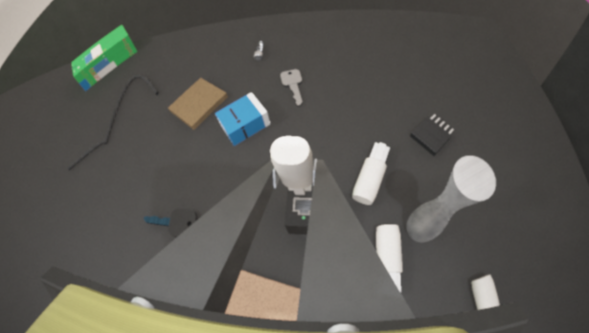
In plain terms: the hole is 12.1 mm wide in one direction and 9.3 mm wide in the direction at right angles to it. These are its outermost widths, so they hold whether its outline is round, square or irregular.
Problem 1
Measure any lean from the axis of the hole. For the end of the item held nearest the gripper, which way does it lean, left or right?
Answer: left
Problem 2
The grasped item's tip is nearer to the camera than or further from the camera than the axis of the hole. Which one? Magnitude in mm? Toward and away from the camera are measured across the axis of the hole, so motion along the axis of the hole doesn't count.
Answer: 0.2 mm further
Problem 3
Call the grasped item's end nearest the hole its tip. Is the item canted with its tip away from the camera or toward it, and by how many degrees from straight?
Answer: Tip away from the camera, 7°
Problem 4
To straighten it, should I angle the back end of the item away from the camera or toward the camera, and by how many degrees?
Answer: Away from the camera, 7 degrees
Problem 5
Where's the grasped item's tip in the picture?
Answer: (300, 184)
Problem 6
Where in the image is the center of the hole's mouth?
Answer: (304, 204)
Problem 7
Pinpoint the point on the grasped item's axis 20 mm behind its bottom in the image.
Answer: (296, 172)
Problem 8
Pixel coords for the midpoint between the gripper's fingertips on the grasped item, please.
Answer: (297, 166)
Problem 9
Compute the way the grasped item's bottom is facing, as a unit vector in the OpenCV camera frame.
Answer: [0.01, 0.37, 0.93]
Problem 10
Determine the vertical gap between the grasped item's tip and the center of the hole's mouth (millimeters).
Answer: 31.4
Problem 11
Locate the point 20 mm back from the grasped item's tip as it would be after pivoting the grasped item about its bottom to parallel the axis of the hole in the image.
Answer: (297, 167)
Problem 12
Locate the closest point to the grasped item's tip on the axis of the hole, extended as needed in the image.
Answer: (300, 185)
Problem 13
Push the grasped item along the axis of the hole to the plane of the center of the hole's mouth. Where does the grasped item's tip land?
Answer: (304, 204)
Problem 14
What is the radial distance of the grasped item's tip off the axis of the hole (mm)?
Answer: 0.2
